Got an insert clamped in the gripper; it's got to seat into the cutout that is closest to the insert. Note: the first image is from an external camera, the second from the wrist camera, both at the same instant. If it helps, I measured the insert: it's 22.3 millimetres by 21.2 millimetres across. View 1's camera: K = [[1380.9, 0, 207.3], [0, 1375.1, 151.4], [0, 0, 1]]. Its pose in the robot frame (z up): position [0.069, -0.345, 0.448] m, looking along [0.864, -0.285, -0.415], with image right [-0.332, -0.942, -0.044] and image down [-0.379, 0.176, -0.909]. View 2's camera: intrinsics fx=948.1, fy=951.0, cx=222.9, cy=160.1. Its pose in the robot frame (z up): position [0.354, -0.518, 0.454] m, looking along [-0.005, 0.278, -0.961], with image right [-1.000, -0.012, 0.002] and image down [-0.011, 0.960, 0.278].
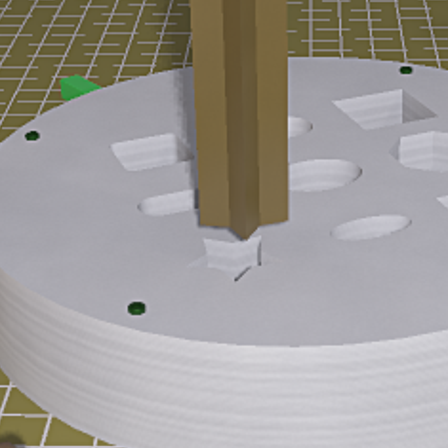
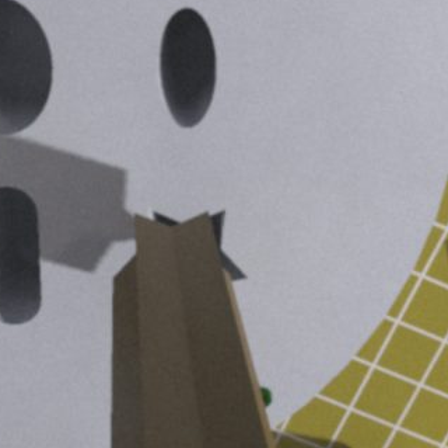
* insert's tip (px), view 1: (243, 215)
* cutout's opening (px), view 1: (234, 256)
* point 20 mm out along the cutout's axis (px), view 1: (231, 186)
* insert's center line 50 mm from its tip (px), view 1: (238, 38)
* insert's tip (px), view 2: (171, 258)
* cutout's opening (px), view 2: (186, 258)
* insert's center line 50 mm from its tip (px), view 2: (190, 403)
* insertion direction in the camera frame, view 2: [0.00, -0.28, 0.96]
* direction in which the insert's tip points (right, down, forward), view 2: [-0.11, -0.31, 0.95]
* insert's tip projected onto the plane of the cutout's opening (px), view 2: (173, 240)
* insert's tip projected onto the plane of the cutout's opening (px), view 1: (245, 248)

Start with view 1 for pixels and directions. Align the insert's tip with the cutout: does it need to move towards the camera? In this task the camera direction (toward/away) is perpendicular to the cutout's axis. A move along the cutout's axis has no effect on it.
yes

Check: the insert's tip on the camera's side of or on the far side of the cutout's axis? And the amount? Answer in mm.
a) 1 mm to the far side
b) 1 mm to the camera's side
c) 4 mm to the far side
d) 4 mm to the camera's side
c

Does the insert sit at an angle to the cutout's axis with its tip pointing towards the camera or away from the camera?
away

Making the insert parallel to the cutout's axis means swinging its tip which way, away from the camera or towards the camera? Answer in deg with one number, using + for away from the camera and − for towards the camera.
-6

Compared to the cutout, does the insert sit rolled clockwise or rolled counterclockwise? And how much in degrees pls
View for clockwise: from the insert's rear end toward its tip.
0°

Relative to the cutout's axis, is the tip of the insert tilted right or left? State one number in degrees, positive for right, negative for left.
0

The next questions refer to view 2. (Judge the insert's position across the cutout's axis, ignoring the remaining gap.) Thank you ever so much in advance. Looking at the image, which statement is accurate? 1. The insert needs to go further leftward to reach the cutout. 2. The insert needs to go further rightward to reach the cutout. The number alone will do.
2

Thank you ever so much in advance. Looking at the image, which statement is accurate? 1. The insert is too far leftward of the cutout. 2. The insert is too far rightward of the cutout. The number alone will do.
1
